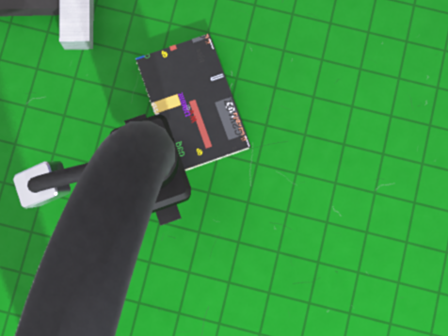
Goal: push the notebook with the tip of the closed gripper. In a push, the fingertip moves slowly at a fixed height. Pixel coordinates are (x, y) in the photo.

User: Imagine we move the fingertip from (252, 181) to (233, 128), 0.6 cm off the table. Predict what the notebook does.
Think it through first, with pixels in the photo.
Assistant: In the photo, it goes mostly up.
The center of mass is at (192, 103).
The push's line passes right of the center of mass.
Pushing up, right of the center of mass, turns it counterclockwise.
Answer: It slides, and turns counterclockwise by about 10° (seen from above).
